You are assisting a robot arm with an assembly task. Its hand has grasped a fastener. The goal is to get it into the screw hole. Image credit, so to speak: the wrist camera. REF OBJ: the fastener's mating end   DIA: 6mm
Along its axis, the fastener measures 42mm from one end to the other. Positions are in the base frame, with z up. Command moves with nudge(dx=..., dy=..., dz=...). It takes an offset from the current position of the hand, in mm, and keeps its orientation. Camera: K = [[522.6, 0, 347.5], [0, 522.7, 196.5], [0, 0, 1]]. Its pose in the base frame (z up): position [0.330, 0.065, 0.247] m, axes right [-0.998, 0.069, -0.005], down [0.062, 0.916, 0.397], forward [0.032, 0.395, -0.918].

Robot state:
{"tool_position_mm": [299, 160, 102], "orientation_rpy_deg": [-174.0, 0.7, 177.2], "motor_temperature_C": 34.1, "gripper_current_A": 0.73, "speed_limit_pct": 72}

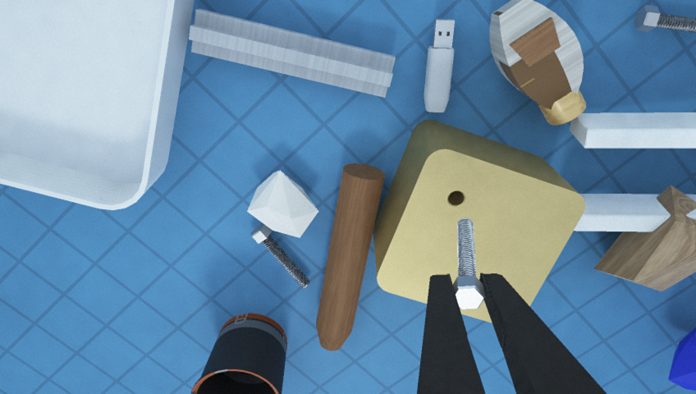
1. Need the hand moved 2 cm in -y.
nudge(dx=0, dy=-20, dz=0)

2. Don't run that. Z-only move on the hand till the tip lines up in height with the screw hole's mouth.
nudge(dx=0, dy=0, dz=-23)
